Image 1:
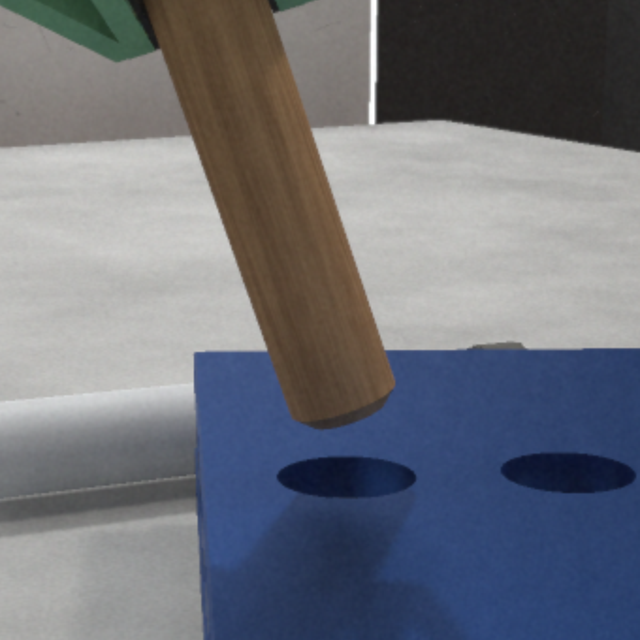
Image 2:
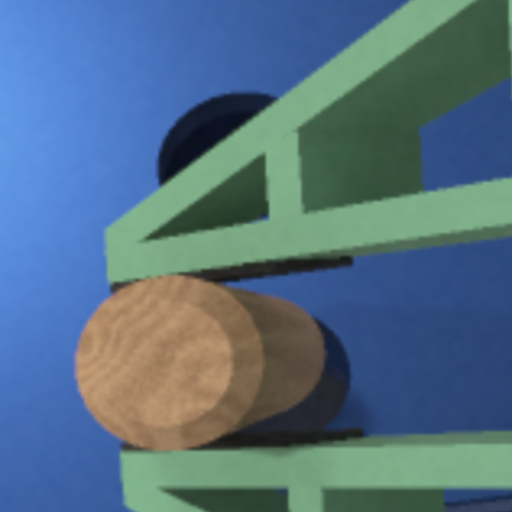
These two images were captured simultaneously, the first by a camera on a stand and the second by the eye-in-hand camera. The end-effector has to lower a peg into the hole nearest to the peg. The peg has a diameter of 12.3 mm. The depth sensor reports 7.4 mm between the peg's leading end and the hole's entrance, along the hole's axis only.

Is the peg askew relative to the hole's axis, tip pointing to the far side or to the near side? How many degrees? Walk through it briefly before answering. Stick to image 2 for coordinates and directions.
Tip at (259, 355)
50 mm back along its center line: (203, 360)
If it were straight, that would be at (191, 161)
The difference has a component of 179.9 px to the near side
At about 11.51 px/mm, that's 179.9 / 11.51 = 15.6 mm
Its top leans asin(15.6 / 50) = 18° that way, so its tip points to the far side
Final answer: Far side, 18°

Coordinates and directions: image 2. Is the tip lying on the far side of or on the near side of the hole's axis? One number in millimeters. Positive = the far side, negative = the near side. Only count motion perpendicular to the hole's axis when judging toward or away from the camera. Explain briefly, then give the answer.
Image 2: tip at (259, 355), hole at (267, 378)
Image 1: tip at (348, 413), hole at (347, 476)
Let g be the gap along the axis, d the offset away from image 2's camera, and s the offset to the right in image 2
s ≈ 0.0 mm
In image 2 it looks 2.5 mm out along the axis: 0.32 g + 0.95 d = 2.5
In image 1 it looks 7.0 mm out along the axis: 0.95 g + 0.08 d - 0.29 s = 7.0
Solving: g = 7.4 mm, d = 0.2 mm
Final answer: 0.2
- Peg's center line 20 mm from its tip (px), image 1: (290, 245)
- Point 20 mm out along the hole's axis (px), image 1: (348, 303)
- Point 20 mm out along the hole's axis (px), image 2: (245, 315)
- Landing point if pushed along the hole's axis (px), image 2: (267, 377)
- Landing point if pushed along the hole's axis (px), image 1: (347, 476)
